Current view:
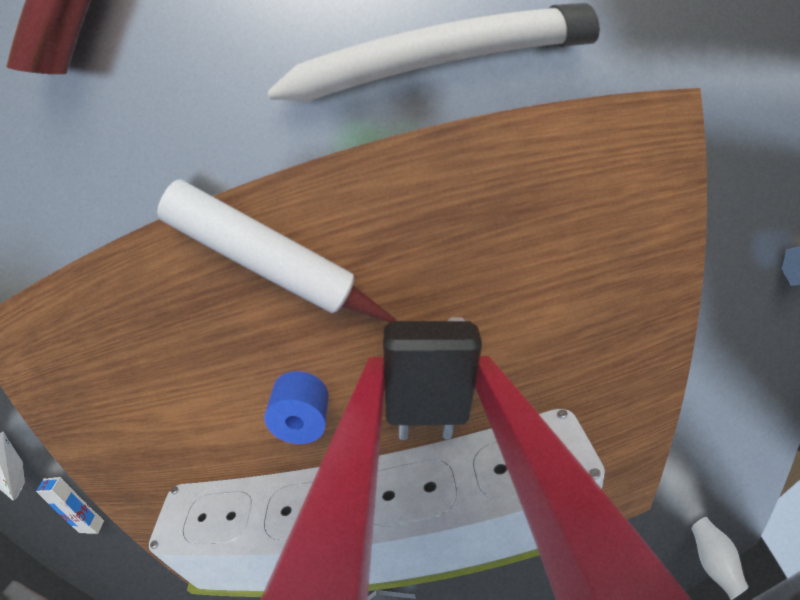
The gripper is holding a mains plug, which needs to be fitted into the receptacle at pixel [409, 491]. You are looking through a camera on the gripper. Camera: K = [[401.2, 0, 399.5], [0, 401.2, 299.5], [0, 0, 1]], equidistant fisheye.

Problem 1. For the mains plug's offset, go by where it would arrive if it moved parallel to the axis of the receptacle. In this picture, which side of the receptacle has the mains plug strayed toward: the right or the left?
It has strayed toward the right.
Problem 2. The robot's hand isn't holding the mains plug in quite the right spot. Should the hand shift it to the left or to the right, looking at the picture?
It should shift it to the left.
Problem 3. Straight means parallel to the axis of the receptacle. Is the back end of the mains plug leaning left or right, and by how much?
Right, 13°
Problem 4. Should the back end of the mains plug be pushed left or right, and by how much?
Left, 13°
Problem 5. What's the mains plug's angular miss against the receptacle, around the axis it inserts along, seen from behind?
5 degrees clockwise
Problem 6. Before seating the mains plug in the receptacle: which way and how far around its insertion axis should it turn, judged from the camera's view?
counterclockwise 5°
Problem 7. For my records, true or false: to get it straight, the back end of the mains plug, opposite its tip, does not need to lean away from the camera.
False
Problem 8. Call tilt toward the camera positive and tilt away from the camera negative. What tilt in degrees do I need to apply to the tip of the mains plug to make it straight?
+10°
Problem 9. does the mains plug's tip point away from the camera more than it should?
yes
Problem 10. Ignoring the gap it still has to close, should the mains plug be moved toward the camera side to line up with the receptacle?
Yes
